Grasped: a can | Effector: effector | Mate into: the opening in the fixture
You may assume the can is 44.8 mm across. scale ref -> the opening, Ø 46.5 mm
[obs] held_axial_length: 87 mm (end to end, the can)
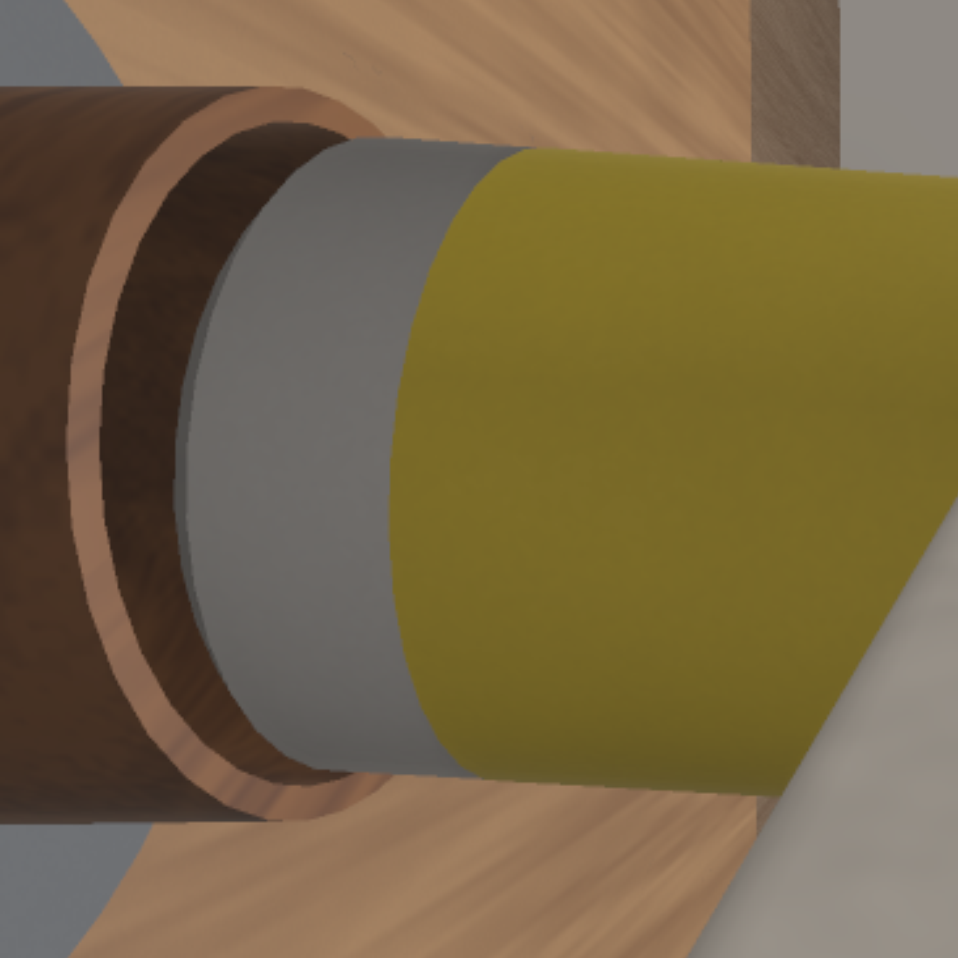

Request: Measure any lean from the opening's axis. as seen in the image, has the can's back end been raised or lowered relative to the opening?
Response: it's been lowered.
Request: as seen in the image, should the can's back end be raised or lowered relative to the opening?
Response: it should be raised.
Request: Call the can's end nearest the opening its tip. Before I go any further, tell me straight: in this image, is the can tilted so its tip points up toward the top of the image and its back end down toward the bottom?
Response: Yes
